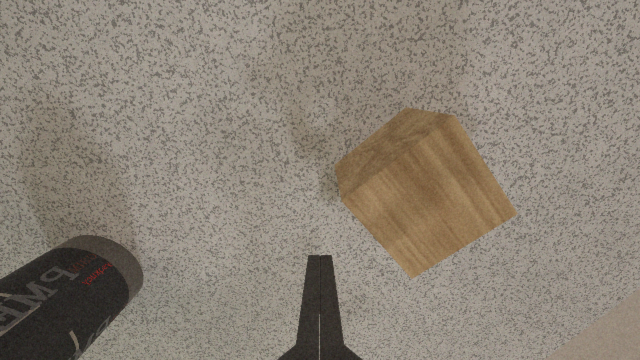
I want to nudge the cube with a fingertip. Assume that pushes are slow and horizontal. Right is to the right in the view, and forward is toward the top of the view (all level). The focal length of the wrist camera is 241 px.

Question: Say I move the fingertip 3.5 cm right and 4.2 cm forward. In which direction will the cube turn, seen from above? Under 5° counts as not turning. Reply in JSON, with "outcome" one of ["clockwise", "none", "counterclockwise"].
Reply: {"outcome": "clockwise"}

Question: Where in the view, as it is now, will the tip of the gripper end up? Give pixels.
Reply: [393, 192]
